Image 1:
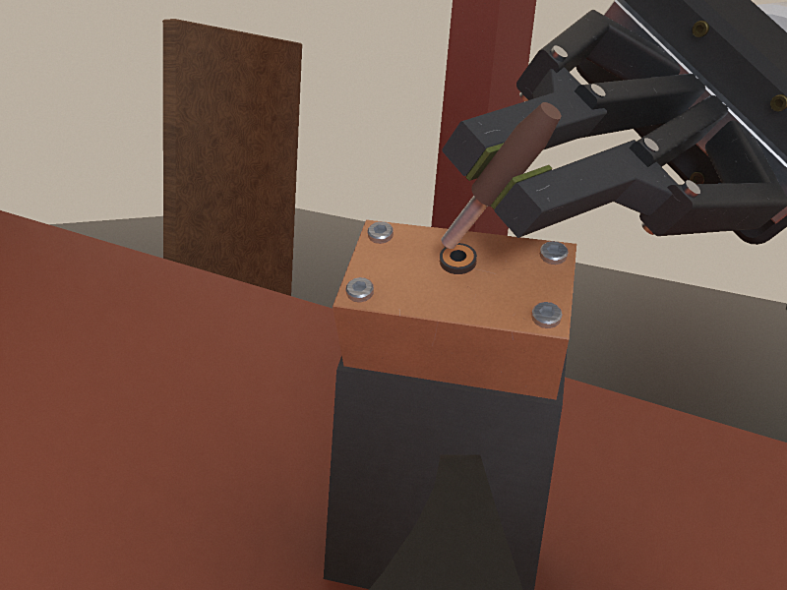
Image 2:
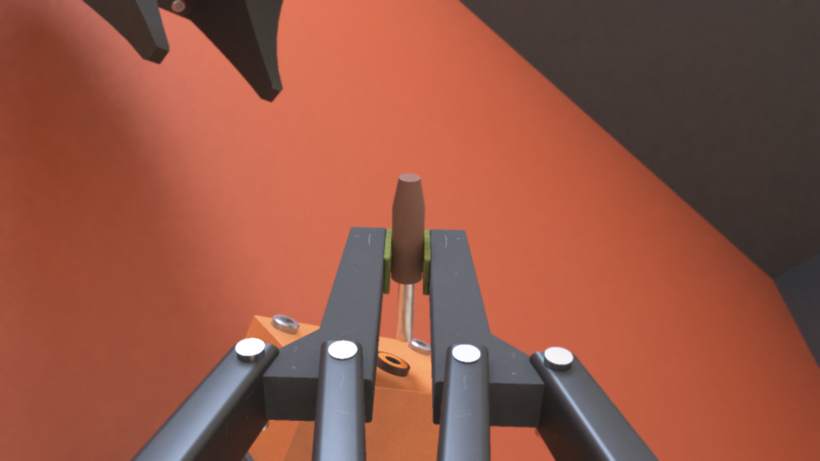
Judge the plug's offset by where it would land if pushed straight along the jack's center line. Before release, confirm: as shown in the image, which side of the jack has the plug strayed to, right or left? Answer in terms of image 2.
Right

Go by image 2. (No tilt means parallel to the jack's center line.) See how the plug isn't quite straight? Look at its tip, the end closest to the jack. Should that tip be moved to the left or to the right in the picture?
Left

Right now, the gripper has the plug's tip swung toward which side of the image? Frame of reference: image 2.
Right

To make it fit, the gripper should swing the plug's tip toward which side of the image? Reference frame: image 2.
Left

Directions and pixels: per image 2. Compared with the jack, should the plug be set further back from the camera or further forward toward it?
Further forward

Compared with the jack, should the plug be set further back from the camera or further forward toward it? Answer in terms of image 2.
Further forward

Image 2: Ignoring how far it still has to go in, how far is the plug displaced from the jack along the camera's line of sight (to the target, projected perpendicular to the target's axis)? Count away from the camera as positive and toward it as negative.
+2.9 mm

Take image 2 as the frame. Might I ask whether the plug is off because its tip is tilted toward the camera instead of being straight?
No

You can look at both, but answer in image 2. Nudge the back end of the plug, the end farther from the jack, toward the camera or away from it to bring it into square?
Away from it

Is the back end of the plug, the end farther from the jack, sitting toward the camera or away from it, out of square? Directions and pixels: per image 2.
Toward the camera
